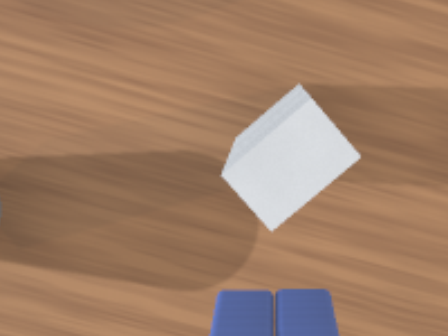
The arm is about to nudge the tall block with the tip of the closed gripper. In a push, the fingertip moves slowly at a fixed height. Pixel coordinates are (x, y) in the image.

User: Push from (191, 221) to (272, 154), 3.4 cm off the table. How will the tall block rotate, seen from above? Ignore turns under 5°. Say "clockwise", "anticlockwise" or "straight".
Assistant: straight
